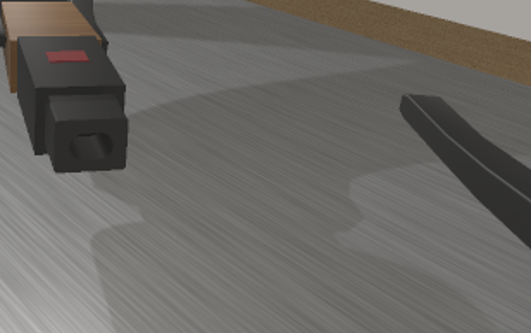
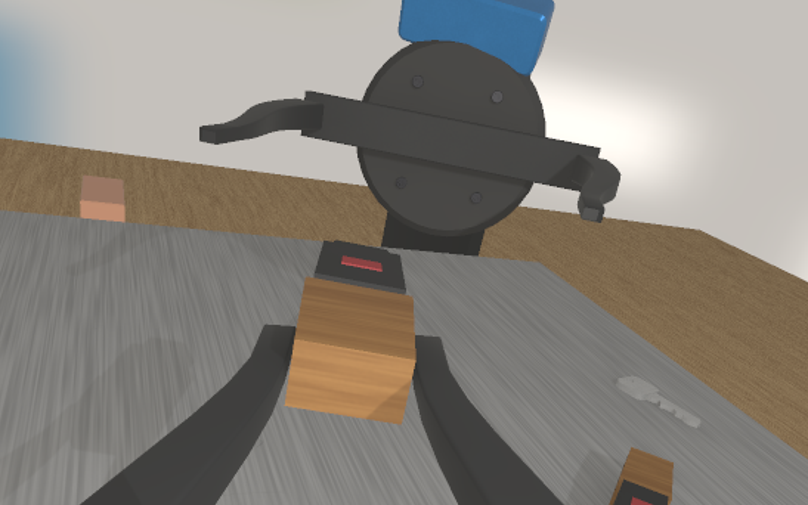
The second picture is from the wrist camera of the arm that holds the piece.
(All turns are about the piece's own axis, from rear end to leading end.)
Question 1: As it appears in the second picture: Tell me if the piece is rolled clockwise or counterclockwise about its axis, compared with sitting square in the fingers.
clockwise
